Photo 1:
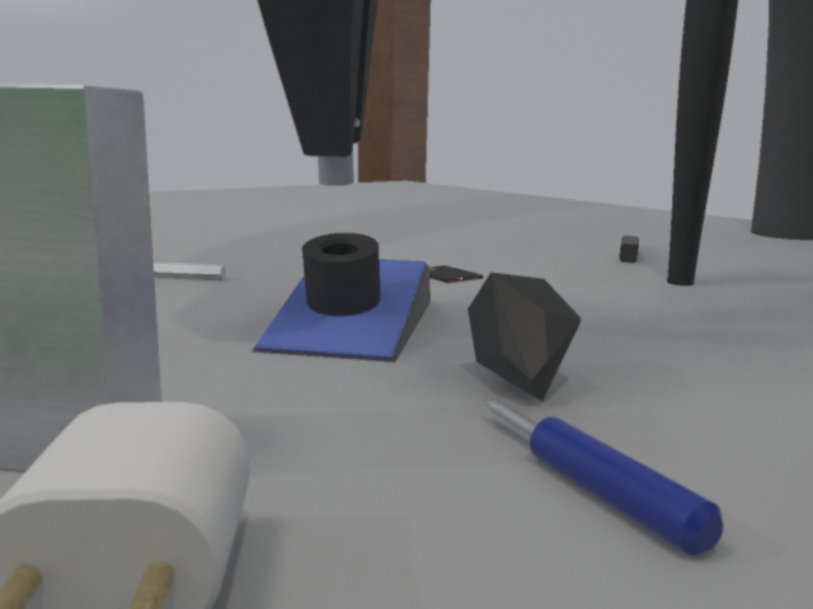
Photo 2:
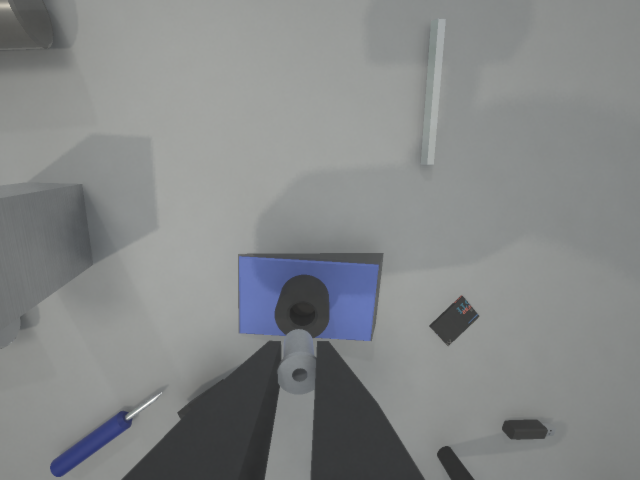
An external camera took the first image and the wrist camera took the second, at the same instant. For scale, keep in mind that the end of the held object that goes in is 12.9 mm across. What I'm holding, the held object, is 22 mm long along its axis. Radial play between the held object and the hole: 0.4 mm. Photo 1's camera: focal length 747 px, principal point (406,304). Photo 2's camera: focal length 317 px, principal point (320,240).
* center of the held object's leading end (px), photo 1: (336,182)
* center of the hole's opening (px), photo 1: (340,246)
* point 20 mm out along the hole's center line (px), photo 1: (337,195)
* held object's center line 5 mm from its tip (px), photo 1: (336,168)
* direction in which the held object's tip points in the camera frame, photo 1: [0.00, 0.93, 0.36]
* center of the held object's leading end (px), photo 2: (298,342)
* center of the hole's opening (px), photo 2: (302,315)
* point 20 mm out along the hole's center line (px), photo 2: (299,336)
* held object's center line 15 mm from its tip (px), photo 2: (299,363)
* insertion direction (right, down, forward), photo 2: [0.01, -0.24, 0.97]
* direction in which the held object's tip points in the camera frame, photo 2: [-0.09, -0.25, 0.96]
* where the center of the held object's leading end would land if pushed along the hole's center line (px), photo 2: (302,315)
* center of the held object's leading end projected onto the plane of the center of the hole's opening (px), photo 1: (340,246)
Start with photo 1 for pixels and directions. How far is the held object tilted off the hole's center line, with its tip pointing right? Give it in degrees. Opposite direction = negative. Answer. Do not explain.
-1
